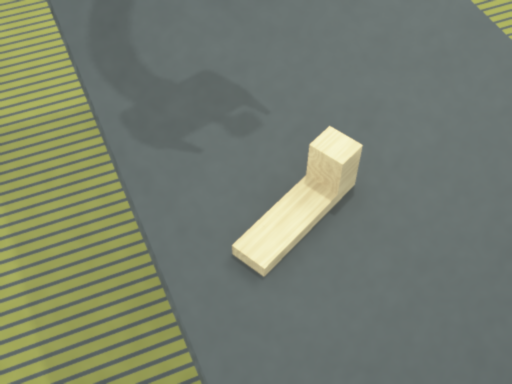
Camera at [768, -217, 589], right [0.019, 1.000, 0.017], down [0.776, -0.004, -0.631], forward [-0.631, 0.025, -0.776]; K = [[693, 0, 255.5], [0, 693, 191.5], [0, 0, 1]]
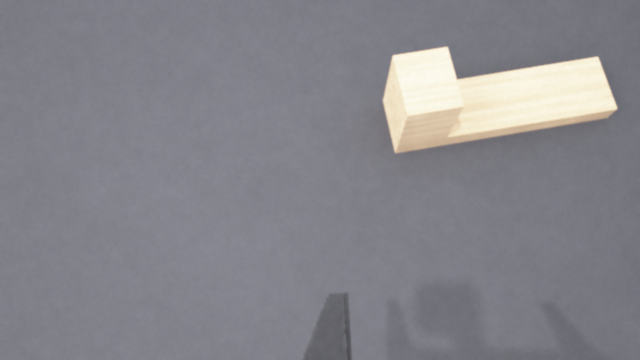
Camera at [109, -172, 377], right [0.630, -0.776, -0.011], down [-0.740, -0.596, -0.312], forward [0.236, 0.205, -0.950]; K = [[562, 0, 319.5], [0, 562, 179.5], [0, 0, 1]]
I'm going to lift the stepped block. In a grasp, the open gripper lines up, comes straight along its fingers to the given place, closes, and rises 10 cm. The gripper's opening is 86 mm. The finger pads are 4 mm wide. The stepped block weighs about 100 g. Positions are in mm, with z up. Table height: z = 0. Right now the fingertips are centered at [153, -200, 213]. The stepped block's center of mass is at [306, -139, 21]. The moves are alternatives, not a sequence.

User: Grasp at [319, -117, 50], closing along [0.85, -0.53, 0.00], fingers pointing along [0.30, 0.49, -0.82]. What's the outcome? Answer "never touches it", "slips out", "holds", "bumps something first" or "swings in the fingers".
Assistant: bumps something first

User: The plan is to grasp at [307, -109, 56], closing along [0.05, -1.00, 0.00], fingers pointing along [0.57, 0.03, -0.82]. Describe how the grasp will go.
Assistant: It slips out of the fingers as they lift.

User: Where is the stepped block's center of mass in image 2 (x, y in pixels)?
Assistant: [466, 102]

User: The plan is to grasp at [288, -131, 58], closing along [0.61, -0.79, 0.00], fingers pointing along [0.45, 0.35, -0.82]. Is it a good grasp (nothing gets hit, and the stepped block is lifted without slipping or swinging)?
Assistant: Yes.

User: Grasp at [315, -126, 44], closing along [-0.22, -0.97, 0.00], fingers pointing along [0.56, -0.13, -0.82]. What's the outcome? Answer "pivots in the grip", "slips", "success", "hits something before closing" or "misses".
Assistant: slips
